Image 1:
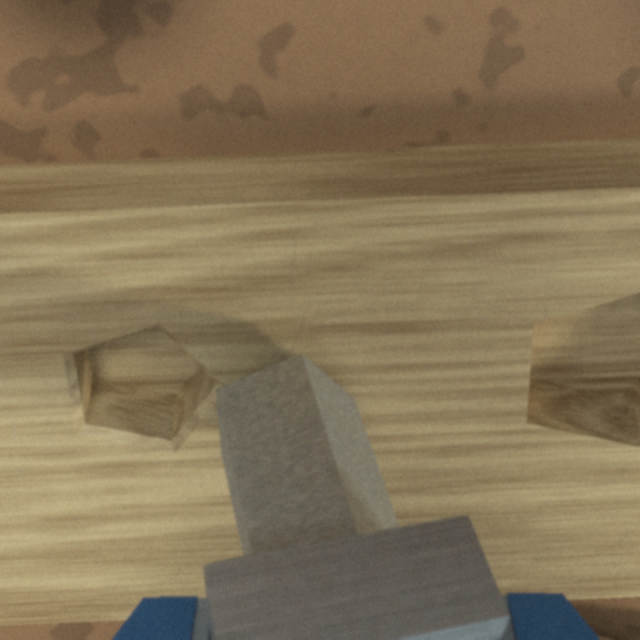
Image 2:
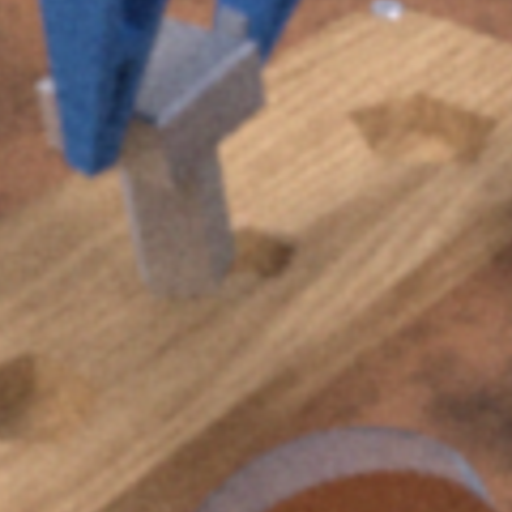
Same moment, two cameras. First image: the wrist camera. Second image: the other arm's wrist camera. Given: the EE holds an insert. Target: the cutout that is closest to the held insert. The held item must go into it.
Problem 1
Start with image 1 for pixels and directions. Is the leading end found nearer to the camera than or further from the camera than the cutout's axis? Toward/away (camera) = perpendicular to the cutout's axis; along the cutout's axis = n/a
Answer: Nearer
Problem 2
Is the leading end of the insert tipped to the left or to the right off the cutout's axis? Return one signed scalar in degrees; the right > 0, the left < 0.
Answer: -11
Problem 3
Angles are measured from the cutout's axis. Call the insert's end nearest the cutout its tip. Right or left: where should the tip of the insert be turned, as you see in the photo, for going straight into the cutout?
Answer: right
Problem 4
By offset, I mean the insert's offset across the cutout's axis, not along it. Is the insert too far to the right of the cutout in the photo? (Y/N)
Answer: Y
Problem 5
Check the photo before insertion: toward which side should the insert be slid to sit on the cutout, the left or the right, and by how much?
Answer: The left, 14.7 mm
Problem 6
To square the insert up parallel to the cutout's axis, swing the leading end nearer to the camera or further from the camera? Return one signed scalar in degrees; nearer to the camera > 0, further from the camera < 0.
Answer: -4
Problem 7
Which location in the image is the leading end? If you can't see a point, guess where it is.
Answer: (278, 407)
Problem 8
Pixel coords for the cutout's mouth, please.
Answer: (140, 392)
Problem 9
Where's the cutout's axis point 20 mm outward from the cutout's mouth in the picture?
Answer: (122, 531)
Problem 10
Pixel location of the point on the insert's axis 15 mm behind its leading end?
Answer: (309, 517)
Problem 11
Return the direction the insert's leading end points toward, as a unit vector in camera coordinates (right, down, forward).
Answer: [-0.21, -0.57, 0.79]
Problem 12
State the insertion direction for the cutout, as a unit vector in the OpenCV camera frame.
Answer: [-0.03, -0.52, 0.86]
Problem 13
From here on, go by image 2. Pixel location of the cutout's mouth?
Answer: (246, 248)
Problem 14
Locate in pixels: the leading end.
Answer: (186, 271)
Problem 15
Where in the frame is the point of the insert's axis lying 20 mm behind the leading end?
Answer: (166, 164)
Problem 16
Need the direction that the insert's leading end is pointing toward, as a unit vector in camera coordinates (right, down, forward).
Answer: [0.15, 0.84, 0.52]
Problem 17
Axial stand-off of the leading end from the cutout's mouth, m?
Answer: 0.0030 m
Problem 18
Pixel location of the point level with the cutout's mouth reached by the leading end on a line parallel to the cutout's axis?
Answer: (186, 287)
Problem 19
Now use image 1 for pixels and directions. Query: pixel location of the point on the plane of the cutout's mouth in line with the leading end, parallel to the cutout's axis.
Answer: (278, 389)
